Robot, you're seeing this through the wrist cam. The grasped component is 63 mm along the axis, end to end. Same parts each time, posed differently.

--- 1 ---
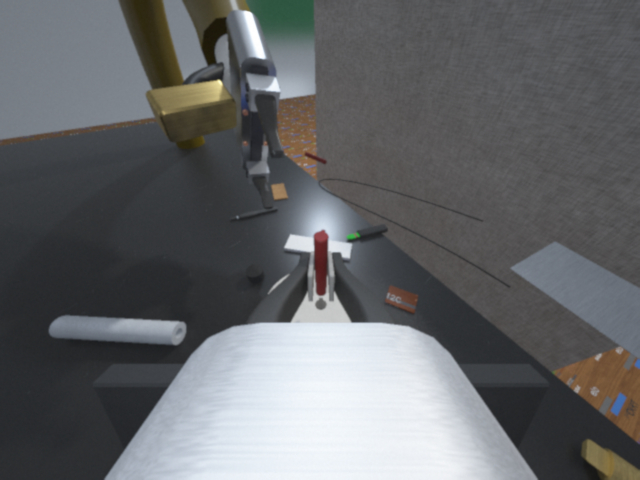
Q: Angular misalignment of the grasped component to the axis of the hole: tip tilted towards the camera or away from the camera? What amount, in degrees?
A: away, 4°
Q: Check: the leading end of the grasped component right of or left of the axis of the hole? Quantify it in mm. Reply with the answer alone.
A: right, 0.2 mm
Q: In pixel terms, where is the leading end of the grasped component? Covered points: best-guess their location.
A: (321, 291)
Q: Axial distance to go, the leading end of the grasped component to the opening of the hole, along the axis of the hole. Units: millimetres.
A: 18.9 mm

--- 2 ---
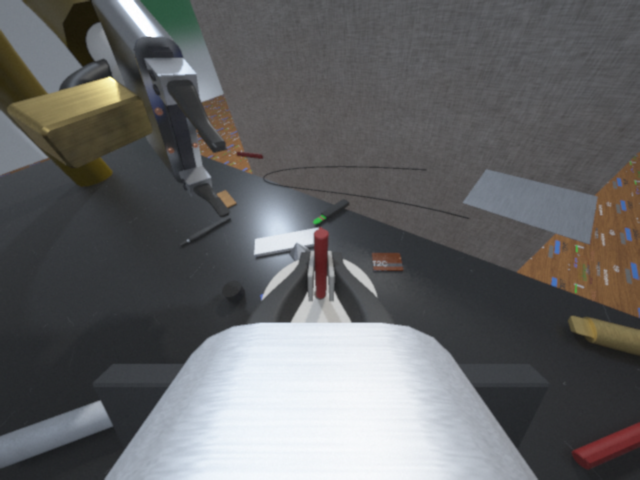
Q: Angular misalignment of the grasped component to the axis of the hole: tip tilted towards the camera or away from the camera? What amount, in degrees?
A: towards, 1°
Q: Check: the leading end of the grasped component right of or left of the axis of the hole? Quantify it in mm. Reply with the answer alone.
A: right, 0.5 mm
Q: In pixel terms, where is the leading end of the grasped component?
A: (321, 294)
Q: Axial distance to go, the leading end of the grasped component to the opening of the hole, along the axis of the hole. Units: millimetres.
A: 2.6 mm

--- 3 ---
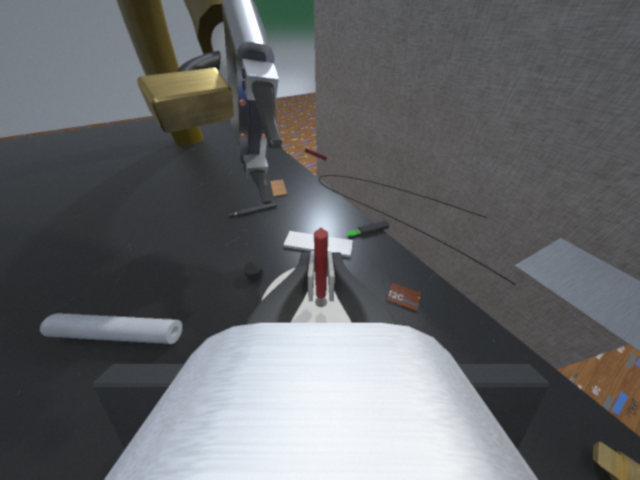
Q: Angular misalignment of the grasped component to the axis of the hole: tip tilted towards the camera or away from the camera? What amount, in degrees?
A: 0°
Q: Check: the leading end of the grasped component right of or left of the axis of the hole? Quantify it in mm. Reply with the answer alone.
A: 0.0 mm
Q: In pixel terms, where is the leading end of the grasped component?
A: (321, 294)
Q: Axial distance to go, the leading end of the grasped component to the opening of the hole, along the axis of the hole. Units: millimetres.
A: 11.4 mm

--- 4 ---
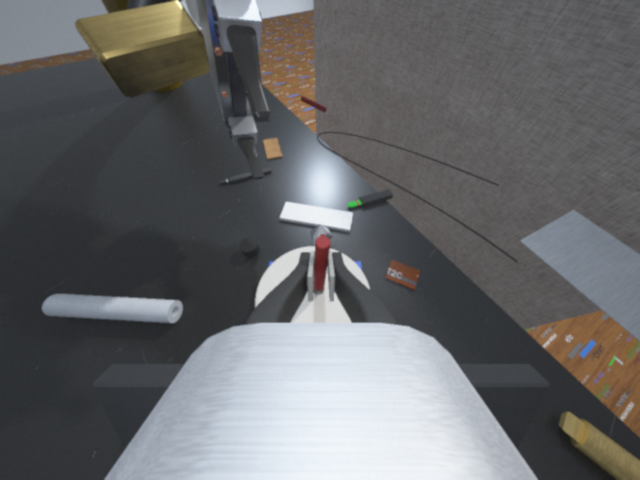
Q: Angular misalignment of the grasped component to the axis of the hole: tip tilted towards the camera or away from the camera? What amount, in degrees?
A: 0°
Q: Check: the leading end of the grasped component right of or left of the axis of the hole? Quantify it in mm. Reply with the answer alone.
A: right, 0.7 mm
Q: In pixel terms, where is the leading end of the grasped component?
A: (319, 286)
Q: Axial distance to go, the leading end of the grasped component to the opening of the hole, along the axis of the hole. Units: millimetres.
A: 2.0 mm

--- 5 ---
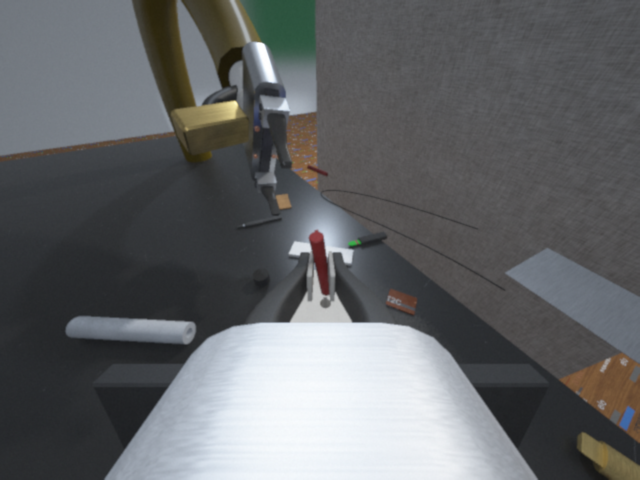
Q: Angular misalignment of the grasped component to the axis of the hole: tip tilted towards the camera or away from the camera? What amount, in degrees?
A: away, 8°
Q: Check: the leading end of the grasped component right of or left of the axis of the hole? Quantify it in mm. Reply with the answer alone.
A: right, 0.6 mm
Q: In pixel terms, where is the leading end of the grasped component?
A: (326, 291)
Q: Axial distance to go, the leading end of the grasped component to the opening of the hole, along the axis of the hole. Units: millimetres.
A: 28.5 mm
